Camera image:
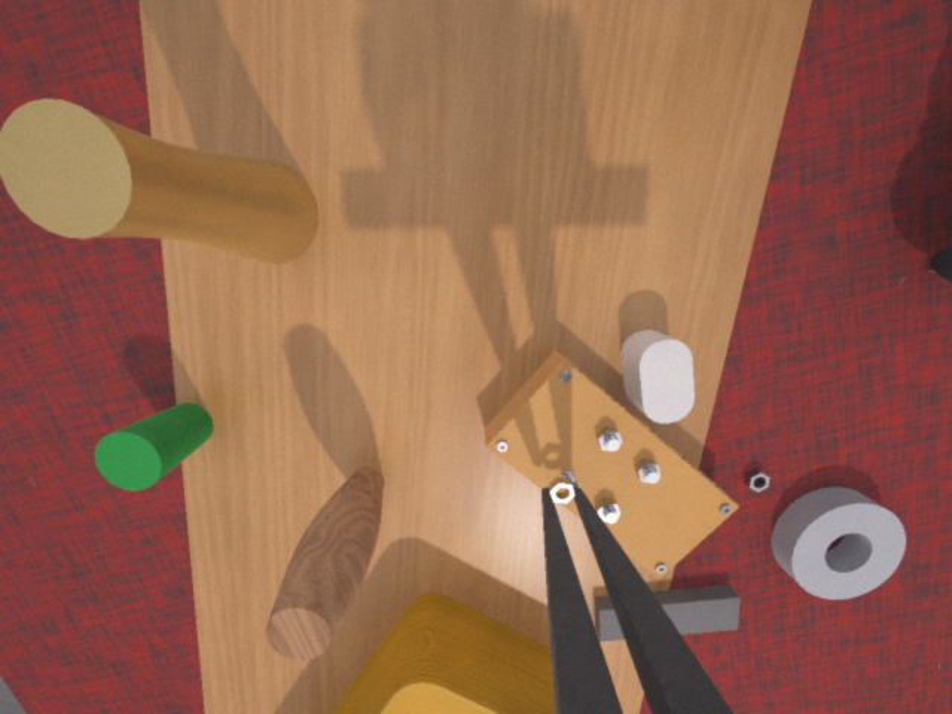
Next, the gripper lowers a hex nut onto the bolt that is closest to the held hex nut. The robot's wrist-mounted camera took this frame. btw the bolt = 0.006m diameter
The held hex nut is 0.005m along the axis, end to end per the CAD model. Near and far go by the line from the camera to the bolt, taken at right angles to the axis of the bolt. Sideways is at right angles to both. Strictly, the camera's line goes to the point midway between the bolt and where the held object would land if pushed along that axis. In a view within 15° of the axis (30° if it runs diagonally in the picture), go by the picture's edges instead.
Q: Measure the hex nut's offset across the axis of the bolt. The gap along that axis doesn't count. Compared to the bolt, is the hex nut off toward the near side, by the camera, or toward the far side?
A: Toward the near side, 3.1 mm.
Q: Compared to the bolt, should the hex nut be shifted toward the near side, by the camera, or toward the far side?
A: Toward the far side, 3.1 mm.
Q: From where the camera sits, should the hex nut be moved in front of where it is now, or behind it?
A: behind
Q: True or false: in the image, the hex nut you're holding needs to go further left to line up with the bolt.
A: False
